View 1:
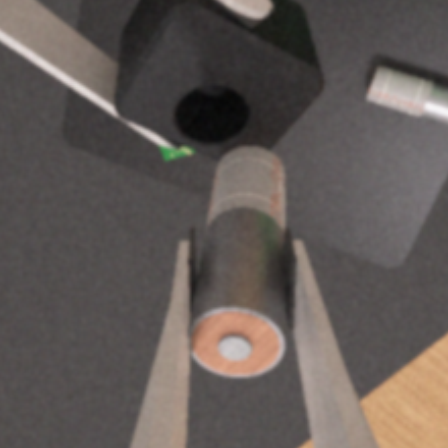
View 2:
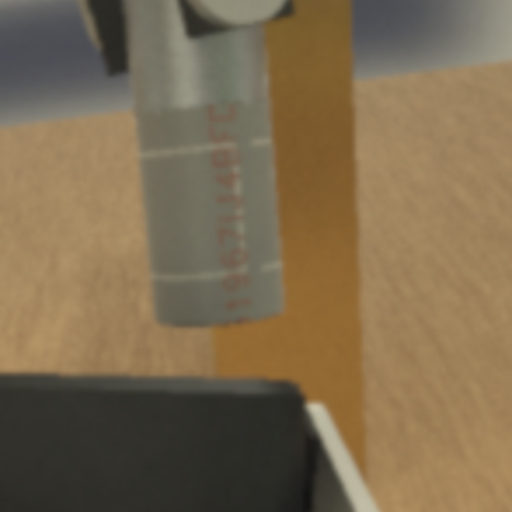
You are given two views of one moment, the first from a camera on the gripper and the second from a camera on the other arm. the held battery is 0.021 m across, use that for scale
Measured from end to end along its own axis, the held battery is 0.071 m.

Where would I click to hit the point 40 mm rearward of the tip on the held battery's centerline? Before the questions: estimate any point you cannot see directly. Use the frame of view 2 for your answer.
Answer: (197, 61)

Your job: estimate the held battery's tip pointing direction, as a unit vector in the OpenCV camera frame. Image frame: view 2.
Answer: [0.11, 0.98, 0.19]

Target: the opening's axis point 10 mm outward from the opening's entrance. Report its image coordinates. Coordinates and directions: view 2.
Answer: (181, 313)

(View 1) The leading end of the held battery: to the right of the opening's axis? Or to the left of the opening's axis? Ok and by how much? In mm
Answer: Right, 10 mm

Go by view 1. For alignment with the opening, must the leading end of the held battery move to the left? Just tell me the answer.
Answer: Yes

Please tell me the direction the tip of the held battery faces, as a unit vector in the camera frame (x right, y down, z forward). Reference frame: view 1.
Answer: [0.11, -0.55, 0.83]

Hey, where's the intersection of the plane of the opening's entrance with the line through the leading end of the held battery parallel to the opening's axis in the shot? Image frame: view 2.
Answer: (217, 385)

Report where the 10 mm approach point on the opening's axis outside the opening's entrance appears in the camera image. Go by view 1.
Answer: (213, 138)

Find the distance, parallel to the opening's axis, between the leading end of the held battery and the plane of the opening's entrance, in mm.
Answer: 11 mm

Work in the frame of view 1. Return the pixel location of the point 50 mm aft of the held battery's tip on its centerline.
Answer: (240, 282)

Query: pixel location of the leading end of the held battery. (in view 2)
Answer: (219, 316)

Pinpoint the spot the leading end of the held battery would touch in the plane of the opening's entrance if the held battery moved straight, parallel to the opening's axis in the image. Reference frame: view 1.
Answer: (247, 151)

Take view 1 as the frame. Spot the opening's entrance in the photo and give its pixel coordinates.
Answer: (212, 117)

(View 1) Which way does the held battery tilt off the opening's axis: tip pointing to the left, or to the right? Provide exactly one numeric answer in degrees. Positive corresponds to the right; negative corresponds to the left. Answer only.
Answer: 7

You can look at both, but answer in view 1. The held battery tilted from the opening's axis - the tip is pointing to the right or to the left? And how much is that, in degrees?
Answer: Right, 7°

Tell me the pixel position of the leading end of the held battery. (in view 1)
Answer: (250, 175)

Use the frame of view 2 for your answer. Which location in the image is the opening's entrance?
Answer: (179, 381)

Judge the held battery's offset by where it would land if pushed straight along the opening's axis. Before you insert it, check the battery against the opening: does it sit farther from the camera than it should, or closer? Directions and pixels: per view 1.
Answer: Farther

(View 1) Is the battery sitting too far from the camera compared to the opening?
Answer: Yes

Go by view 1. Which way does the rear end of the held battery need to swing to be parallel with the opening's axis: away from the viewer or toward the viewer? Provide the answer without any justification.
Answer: Away

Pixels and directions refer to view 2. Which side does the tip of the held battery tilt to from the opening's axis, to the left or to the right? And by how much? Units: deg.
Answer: Right, 6°

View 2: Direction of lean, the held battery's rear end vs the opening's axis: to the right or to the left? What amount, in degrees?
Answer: Left, 6°
